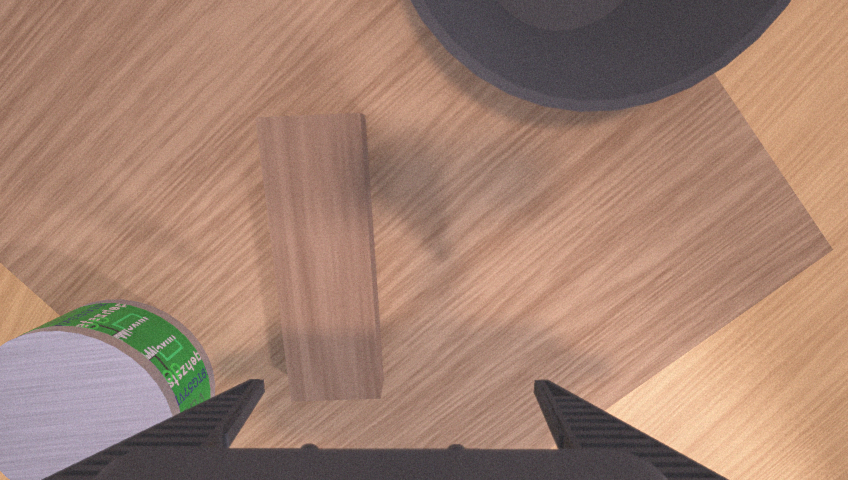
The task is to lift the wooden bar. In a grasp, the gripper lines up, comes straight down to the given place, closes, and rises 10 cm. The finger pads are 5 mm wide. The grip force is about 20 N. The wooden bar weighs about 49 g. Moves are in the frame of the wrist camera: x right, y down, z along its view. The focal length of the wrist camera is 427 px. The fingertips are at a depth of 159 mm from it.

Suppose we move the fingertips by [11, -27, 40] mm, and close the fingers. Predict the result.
A finger hits the wooden bar on the way in.

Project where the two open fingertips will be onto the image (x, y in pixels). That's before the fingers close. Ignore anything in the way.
[320, 297] and [535, 297]

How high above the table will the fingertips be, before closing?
3 mm

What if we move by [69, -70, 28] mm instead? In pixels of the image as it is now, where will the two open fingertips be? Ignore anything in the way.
[445, 203] and [674, 203]

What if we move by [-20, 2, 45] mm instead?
[256, 357] and [466, 357]

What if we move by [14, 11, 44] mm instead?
[327, 377] and [538, 378]

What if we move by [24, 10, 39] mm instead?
[347, 378] and [563, 378]

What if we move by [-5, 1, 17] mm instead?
[269, 373] and [511, 374]

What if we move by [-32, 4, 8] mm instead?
[191, 388] and [447, 389]

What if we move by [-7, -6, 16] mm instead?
[262, 356] and [506, 357]
